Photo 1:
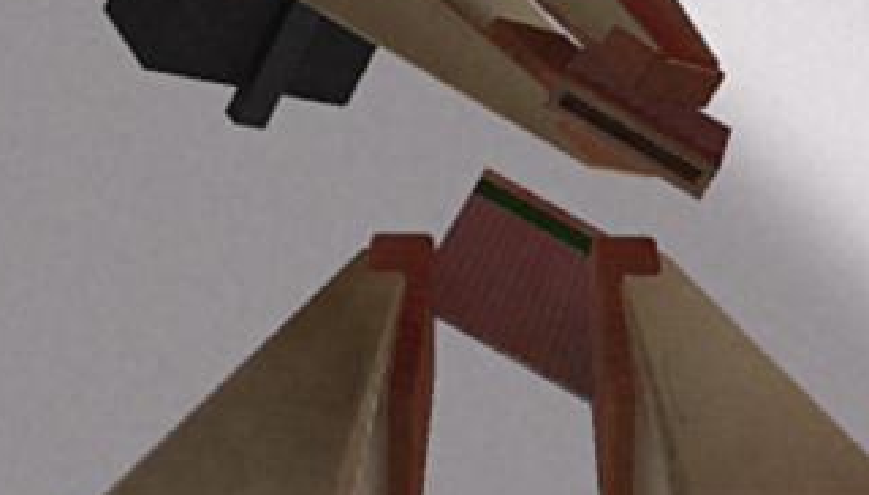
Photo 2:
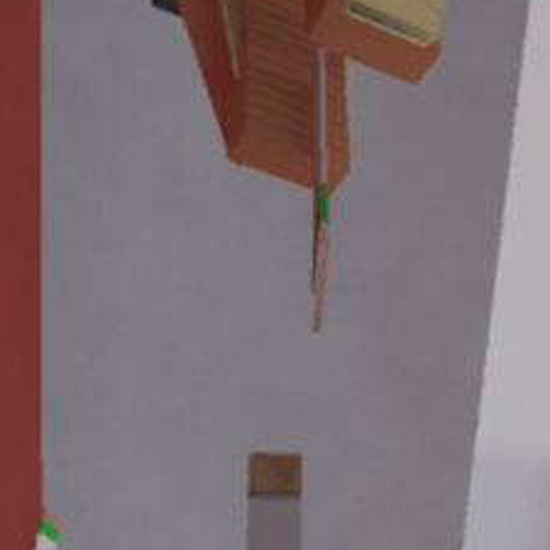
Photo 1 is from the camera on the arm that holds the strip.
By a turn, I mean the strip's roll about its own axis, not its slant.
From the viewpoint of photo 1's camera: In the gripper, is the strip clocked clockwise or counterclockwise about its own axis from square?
Clockwise
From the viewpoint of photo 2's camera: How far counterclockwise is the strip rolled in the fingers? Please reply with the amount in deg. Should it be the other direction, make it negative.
27
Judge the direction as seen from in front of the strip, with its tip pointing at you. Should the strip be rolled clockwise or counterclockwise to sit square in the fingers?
Clockwise
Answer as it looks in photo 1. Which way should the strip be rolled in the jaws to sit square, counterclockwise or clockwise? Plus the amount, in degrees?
27° counterclockwise
